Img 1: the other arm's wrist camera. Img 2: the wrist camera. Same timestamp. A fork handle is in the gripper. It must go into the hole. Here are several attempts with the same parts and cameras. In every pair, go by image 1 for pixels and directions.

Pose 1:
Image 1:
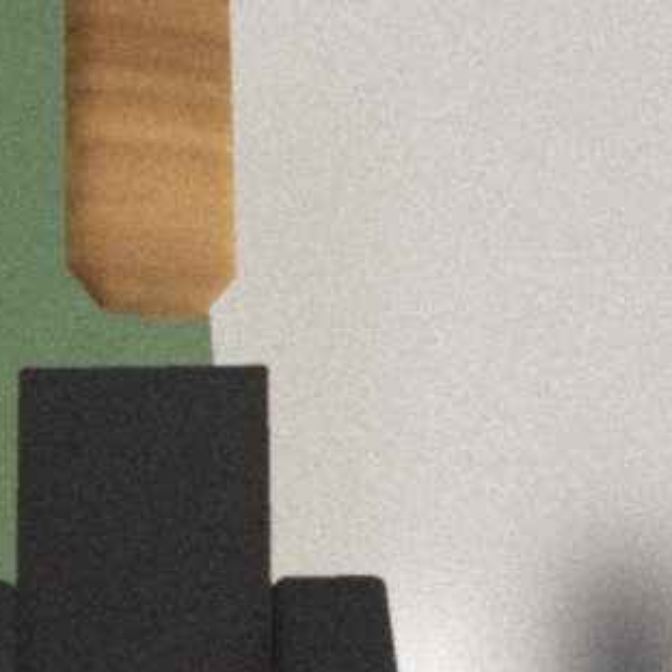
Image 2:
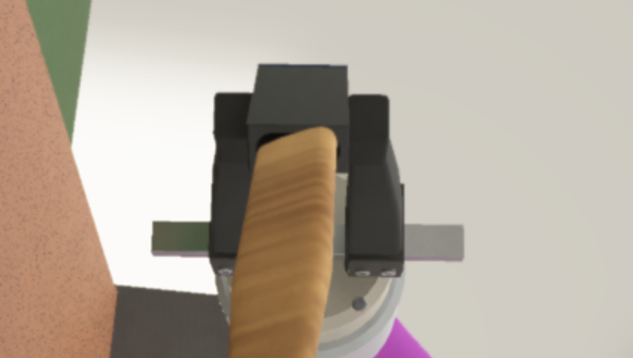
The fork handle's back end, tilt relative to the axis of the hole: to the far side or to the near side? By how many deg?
1° to the far side
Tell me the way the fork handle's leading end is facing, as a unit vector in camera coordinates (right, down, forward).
[0.02, 0.99, -0.15]

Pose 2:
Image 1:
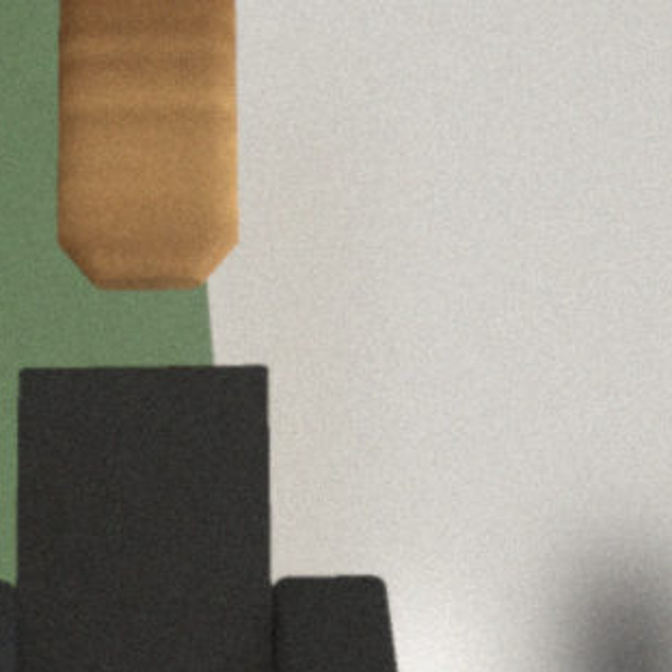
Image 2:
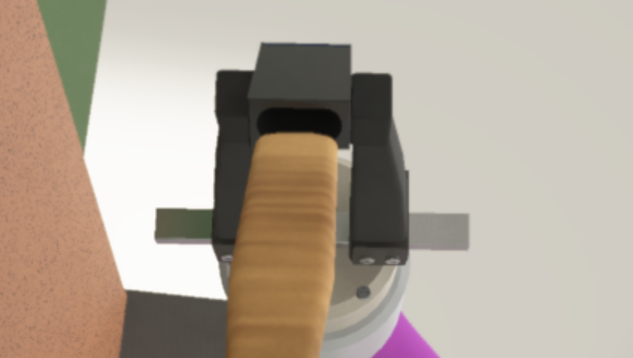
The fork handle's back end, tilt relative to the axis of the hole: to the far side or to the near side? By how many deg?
0°
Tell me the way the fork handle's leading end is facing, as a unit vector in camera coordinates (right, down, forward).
[0.01, 0.99, -0.14]

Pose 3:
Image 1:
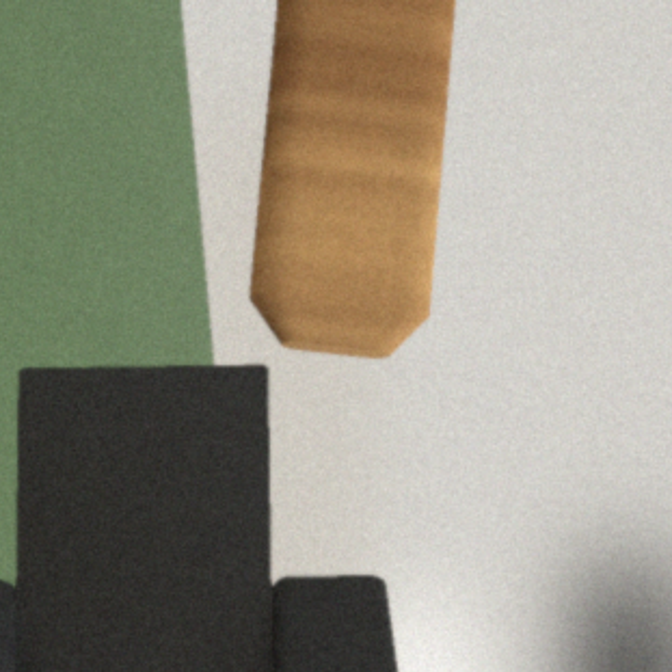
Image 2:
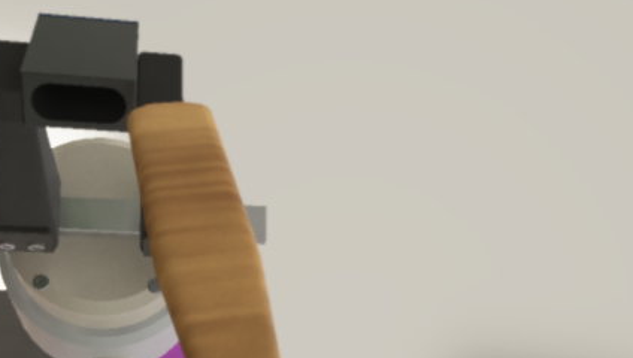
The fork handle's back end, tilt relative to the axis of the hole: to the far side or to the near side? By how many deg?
3° to the near side
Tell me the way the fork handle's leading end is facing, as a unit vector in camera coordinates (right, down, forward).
[-0.09, 0.99, -0.09]

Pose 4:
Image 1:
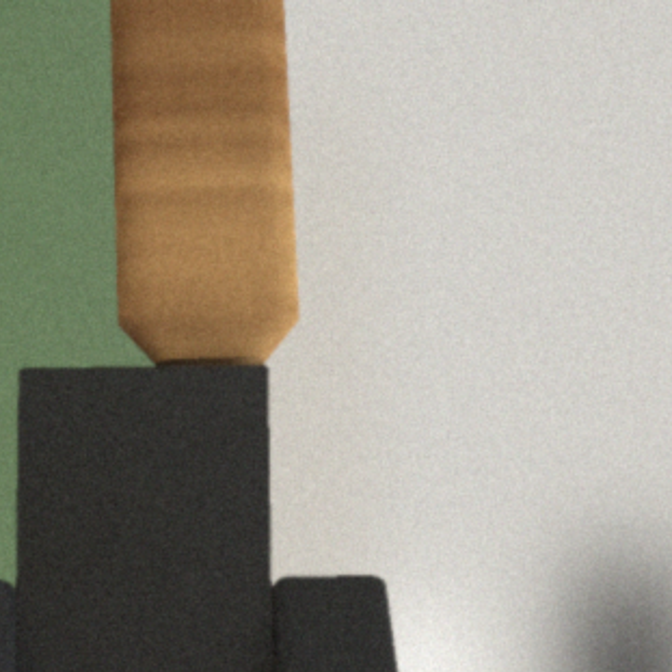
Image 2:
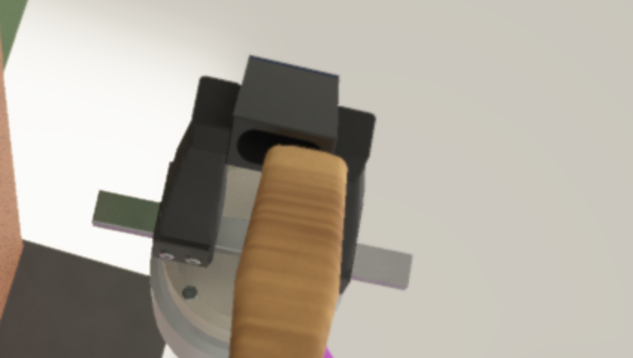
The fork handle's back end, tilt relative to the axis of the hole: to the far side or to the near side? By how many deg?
2° to the far side
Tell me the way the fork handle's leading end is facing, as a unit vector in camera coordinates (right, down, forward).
[0.04, 0.98, -0.18]

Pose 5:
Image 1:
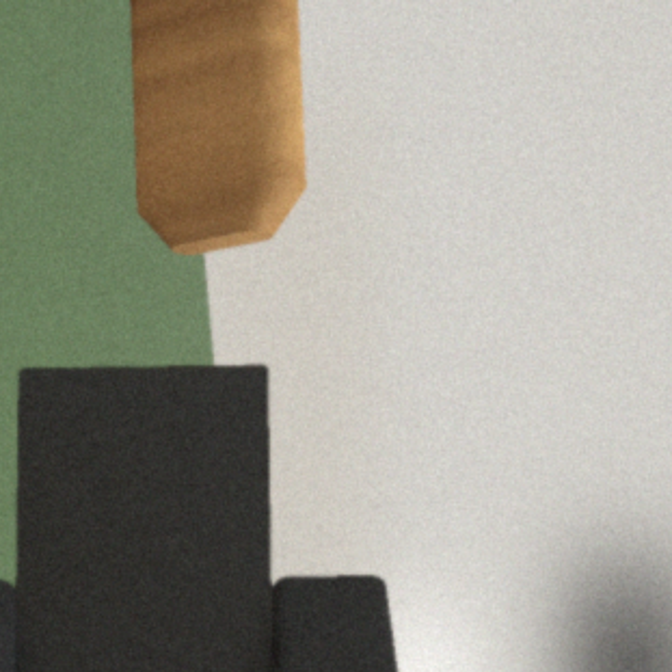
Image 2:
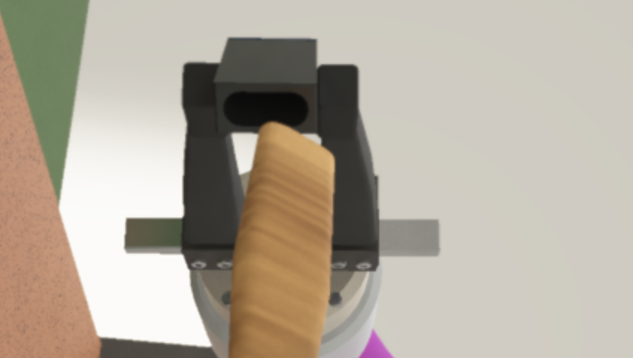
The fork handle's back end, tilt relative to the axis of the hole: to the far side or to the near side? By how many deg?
3° to the near side
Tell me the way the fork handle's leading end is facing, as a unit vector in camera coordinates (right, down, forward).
[0.04, 1.00, -0.09]
